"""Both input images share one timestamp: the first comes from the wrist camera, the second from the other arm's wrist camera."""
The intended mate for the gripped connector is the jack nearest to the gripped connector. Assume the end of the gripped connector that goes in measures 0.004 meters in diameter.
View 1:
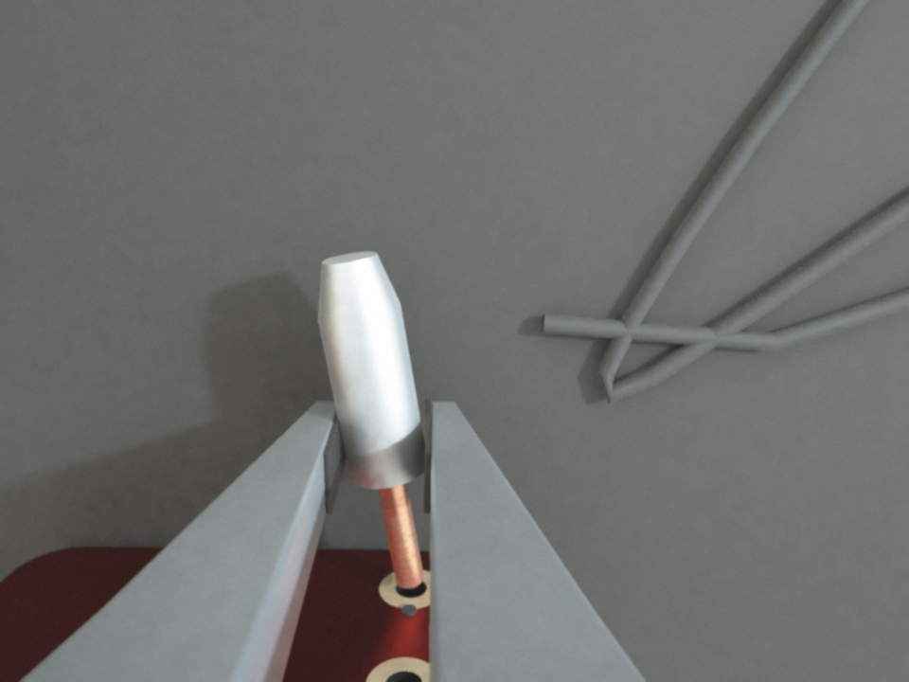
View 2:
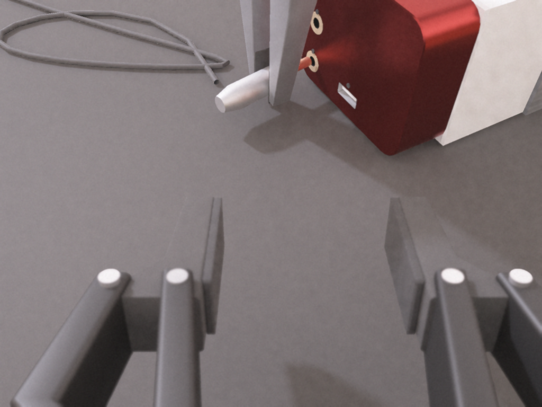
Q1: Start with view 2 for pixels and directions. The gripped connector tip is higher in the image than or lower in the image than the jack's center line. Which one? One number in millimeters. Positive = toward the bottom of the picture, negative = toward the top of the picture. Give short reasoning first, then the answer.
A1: Tip at [309, 60], jack at [312, 61]
Gap along the axis ≈ 1.6 mm
Pushed straight in, it lands at [312, 59]
Its miss has a component of 1.7 px toward the top of the picture
Scale that way ≈ 2.38 px/mm
Offset = 1.7 / 2.38 = 0.7 mm
Answer: -0.7
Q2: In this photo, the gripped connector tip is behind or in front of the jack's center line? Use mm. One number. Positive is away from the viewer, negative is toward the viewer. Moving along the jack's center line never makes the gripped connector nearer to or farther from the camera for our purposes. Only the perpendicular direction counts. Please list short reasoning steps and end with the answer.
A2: View 2: tip at [309, 60], jack at [312, 61]
View 1: tip at [410, 582], jack at [411, 588]
Let g be the gap along the axis, d the offset away from view 2's camera, and s the offset downward in view 2
s ≈ -0.7 mm
In view 2 it looks 1.1 mm out along the axis: 0.88 g + 0.48 d = 1.1
In view 1 it looks -0.1 mm across the axis (right is positive): 0.78 d - 0.62 s = -0.1
Solving: g = 1.6 mm, d = -0.7 mm
Answer: -0.7
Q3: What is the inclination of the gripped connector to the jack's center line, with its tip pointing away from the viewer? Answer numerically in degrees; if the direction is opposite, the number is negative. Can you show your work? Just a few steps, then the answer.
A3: If it were straight, the gripped connector would be seen about 61° from end-on
It's seen about 55° from end-on
Its back end leans 61 - 55 = 6° toward the viewer, so its tip points away from the viewer
Answer: +6
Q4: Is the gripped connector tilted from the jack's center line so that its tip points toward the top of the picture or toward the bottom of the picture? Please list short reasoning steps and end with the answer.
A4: Tip at [309, 60]
30 mm back along its center line: [254, 87]
If it were straight, that would be at [247, 80]
The difference has a component of 8.8 px toward the bottom of the picture
At about 2.5 px/mm, that's 8.8 / 2.5 = 3.5 mm
Its back end leans asin(3.5 / 30) = 7° that way, so its tip points toward the top of the picture
Answer: Up
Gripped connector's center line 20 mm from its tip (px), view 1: [386, 456]
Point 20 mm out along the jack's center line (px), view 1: [411, 463]
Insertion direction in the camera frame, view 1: [-0.02, 0.96, 0.29]
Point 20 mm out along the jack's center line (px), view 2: [272, 74]
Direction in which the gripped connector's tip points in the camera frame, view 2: [0.77, -0.47, 0.43]
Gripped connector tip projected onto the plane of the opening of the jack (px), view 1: [410, 592]
